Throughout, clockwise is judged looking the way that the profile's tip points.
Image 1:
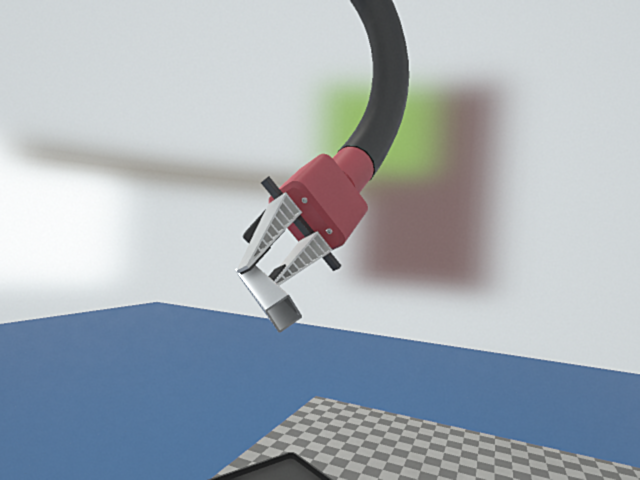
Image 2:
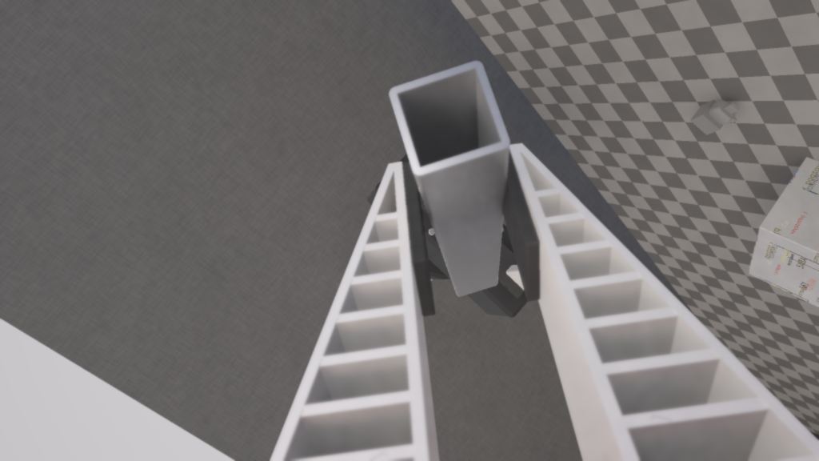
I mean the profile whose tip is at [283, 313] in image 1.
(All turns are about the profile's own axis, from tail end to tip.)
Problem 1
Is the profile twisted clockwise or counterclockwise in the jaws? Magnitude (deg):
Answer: counterclockwise, 8.6 degrees
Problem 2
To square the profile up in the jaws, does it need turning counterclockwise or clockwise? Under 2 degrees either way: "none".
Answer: clockwise
